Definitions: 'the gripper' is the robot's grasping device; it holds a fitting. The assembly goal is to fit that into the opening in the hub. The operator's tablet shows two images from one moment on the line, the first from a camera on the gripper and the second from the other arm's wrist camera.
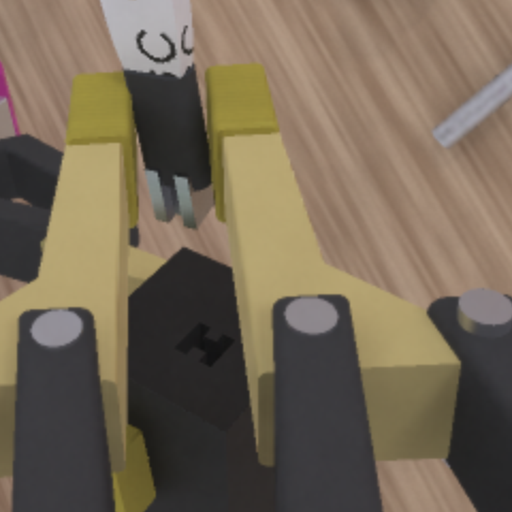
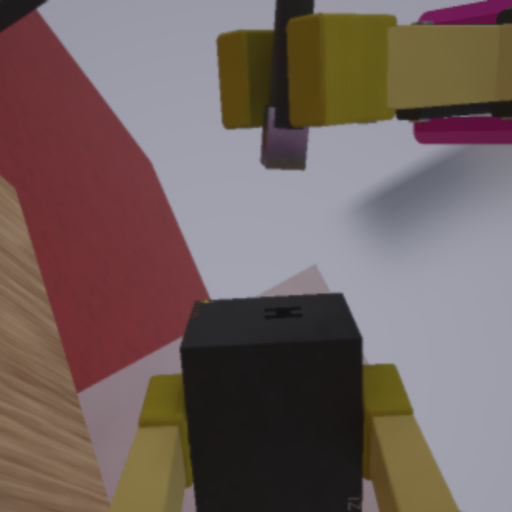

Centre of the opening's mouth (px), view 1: (204, 344)
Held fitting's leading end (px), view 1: (187, 210)
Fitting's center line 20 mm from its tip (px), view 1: (164, 96)
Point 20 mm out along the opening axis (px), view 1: (200, 244)
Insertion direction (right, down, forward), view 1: [0.07, 0.87, 0.49]
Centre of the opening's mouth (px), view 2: (283, 312)
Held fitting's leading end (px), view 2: (282, 167)
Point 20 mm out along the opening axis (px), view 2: (278, 202)
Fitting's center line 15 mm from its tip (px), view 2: (289, 70)
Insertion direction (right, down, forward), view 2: [0.06, 0.93, 0.37]
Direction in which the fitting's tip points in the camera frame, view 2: [-0.05, 0.91, 0.41]
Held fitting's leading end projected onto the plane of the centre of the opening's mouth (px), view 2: (287, 314)
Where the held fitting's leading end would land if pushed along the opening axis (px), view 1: (194, 343)

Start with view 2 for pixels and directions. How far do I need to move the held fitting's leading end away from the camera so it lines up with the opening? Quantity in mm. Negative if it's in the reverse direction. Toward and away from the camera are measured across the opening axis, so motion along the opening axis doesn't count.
1

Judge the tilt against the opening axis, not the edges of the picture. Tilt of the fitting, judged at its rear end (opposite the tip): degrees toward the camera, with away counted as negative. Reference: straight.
3°

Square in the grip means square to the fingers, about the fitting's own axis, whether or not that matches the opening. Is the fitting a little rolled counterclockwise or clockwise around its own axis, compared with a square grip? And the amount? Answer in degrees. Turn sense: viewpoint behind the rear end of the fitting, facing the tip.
30 deg clockwise

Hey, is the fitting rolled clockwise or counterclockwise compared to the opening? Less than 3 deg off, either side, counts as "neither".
Counterclockwise

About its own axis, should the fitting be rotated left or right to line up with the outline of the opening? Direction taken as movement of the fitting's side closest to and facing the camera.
Left

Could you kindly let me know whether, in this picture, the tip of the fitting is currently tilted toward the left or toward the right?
The tip is tilted toward the left.

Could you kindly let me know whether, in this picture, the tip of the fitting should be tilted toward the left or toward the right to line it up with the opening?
The tip should be tilted toward the right.

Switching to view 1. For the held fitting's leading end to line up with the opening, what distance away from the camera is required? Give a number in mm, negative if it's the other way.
0
